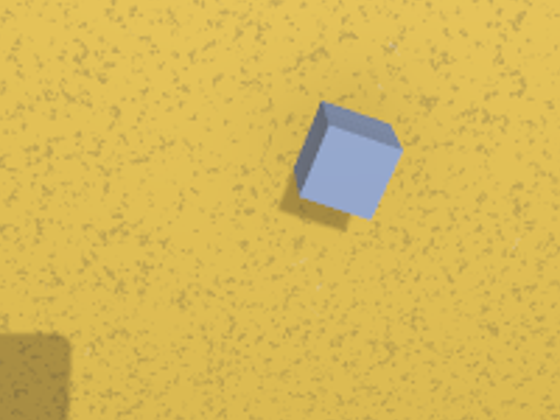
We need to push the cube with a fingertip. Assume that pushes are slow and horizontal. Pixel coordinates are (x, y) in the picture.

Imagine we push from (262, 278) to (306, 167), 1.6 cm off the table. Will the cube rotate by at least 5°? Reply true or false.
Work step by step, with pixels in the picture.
In the picture, it goes mostly up.
The center of mass is at (346, 159). Projected to the push's height, it's at (347, 164).
The push's line passes left of the center of mass.
Pushing up, left of the center of mass, turns it clockwise.
Answer: true
